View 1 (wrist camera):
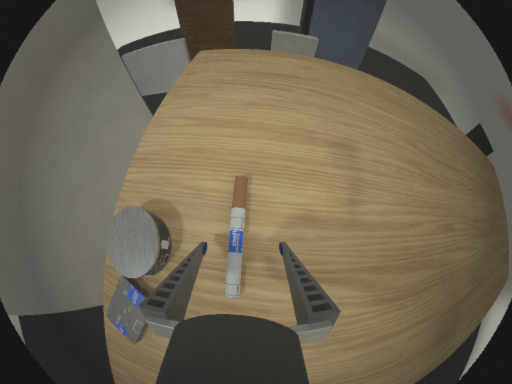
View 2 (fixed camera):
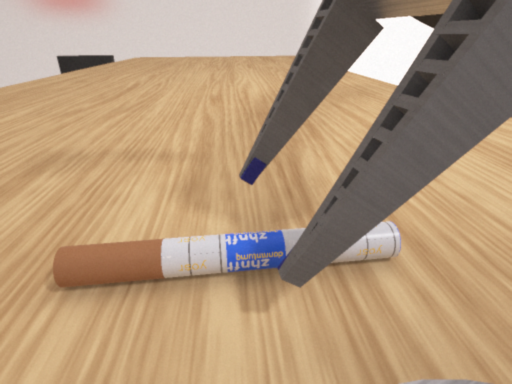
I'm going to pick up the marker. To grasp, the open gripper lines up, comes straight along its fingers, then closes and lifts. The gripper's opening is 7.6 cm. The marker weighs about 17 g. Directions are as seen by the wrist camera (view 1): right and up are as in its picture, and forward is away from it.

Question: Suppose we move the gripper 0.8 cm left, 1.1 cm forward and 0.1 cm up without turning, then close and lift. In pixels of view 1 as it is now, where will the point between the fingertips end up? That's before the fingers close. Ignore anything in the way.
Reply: [236, 241]

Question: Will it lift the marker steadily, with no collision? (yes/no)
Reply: yes

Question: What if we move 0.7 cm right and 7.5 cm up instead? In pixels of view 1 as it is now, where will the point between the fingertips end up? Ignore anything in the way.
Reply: [248, 173]
